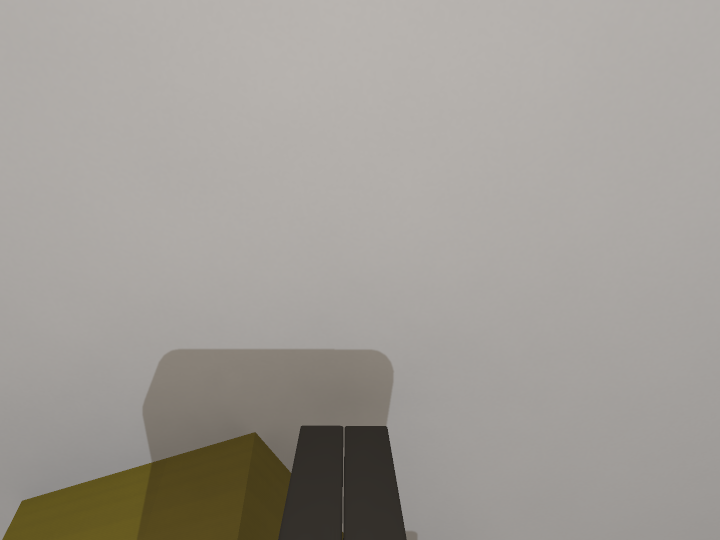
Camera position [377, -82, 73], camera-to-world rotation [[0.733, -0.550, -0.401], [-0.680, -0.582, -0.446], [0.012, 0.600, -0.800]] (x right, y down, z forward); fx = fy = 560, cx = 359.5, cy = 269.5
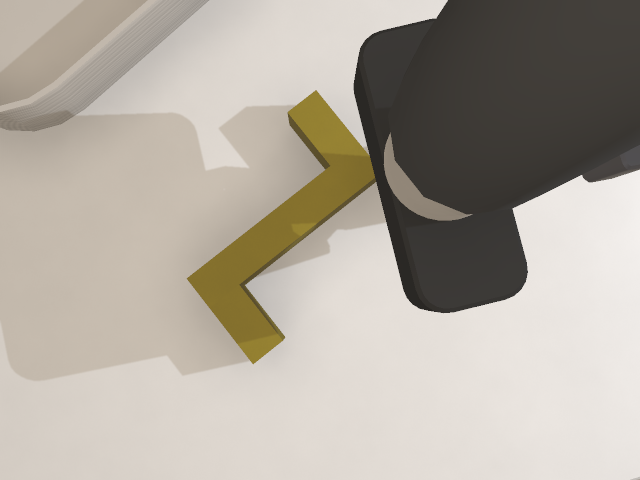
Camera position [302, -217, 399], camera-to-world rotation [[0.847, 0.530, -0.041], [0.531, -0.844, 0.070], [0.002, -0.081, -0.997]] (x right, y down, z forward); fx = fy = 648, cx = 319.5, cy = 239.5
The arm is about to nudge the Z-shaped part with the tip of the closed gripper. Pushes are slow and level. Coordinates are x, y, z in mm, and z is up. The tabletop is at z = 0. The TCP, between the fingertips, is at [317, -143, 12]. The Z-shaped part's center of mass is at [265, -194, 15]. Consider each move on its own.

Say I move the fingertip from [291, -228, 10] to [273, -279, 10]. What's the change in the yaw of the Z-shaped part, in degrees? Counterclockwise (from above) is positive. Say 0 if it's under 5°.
-17

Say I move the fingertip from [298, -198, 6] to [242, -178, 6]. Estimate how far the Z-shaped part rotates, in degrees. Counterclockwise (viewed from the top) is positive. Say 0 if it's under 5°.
28

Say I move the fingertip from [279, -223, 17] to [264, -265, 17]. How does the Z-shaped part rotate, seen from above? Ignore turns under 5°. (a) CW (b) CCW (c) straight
a

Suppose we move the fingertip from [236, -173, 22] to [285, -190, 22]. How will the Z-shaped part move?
It slides, and turns clockwise by about 25° (seen from above).

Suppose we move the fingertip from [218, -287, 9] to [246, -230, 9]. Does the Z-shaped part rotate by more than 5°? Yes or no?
No
